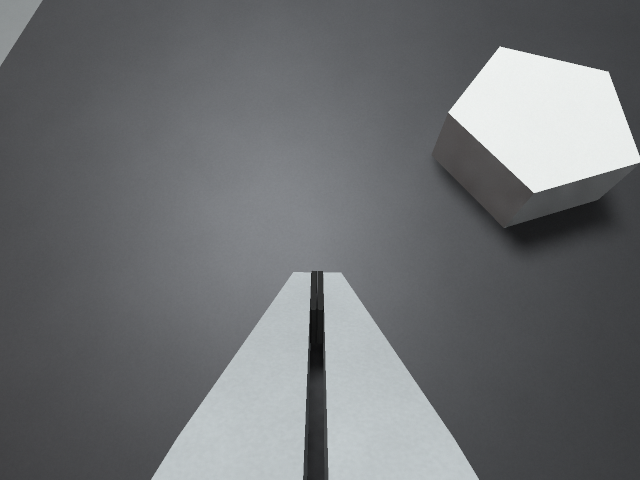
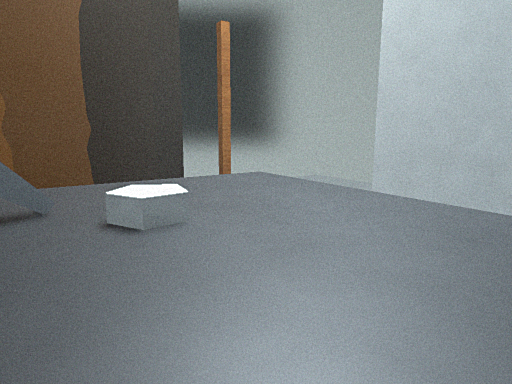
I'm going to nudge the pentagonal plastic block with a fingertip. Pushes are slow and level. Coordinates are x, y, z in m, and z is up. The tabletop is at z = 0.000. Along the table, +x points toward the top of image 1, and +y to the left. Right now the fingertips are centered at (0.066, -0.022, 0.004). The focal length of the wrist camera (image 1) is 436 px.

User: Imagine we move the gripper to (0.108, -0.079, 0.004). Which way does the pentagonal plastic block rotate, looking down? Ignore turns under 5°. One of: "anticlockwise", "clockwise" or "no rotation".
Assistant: no rotation
